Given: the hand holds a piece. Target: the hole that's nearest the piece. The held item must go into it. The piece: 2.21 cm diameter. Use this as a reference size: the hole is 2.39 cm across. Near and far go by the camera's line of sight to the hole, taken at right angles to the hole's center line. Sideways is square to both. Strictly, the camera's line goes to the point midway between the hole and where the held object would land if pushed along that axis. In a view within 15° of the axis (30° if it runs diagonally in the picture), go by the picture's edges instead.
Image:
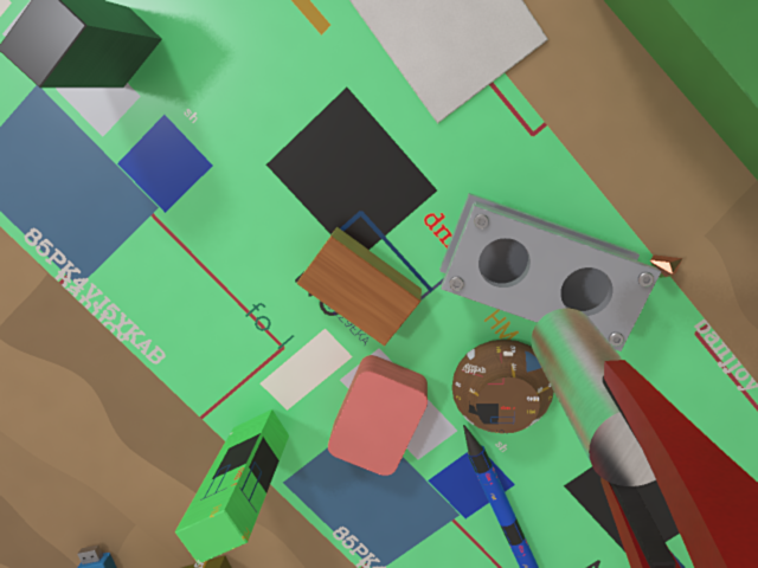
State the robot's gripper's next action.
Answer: Tilt the piece's tail end 2 degrees to the left and 3 degrees nearer to the camera, pivoting on its leading end. Shift the piece 7.4 mm to the left and 8.2 mm nearer to the camera. Then guide it straight in.

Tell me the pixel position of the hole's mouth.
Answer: (504, 263)

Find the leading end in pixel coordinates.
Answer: (563, 338)

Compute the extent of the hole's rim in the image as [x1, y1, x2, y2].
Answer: [478, 238, 530, 287]

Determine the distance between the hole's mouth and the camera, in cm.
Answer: 30.3 cm

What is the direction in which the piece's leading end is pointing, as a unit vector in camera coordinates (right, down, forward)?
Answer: [0.01, -0.32, 0.95]

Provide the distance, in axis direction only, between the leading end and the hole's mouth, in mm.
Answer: 83.5 mm

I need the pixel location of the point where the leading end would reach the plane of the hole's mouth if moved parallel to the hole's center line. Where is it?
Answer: (526, 271)

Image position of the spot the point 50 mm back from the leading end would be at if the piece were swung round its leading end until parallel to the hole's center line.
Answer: (602, 409)
